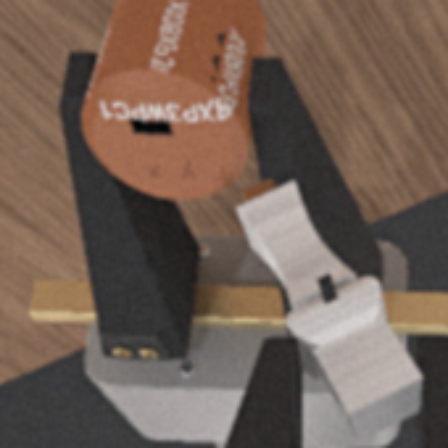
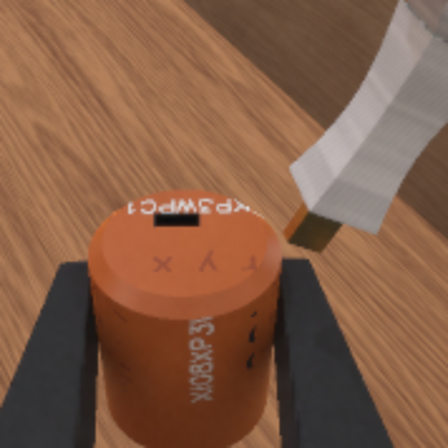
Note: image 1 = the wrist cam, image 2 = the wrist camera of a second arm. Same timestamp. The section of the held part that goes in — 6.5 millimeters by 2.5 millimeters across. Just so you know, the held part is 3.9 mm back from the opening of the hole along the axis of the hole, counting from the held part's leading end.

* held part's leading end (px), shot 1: [257, 189]
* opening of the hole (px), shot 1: [151, 127]
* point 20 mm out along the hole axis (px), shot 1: [132, 205]
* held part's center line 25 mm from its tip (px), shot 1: [305, 270]
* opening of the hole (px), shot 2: [176, 219]
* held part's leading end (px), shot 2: [301, 243]
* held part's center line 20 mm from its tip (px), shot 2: [378, 137]
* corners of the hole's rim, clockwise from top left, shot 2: [154, 213], [198, 213], [198, 225], [154, 226]
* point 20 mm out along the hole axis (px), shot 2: [173, 114]
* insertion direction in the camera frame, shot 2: [0.01, 0.70, 0.72]
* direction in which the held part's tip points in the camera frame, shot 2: [-0.45, 0.69, 0.57]
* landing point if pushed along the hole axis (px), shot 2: [299, 262]
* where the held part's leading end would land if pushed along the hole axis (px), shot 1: [259, 175]
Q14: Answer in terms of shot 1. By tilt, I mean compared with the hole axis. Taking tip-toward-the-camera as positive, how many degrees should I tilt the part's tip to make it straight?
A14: 15 degrees
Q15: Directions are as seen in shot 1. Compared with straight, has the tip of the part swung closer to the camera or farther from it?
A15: farther
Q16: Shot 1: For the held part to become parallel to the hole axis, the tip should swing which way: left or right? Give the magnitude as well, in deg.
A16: 24° right
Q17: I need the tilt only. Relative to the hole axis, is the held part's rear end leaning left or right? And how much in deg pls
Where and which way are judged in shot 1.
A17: 24° right
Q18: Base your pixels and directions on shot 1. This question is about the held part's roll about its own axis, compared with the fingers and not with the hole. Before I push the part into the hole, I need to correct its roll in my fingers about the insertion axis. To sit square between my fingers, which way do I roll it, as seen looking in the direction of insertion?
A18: Clockwise
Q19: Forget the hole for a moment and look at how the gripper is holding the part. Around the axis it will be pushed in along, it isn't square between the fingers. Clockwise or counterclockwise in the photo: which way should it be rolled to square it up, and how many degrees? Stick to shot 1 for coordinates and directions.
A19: clockwise, 10 degrees
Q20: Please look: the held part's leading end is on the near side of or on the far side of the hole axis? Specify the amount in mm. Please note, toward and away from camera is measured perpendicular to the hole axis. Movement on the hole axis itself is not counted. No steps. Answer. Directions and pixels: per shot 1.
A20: 4.8 mm to the far side
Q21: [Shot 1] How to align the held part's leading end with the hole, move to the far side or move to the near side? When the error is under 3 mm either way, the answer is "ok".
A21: near side
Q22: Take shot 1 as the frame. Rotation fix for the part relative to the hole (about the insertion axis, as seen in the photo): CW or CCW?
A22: CW
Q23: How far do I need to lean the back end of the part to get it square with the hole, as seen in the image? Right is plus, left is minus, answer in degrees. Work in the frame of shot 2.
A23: -27°
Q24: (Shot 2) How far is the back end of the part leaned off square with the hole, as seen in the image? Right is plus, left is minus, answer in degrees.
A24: 27°
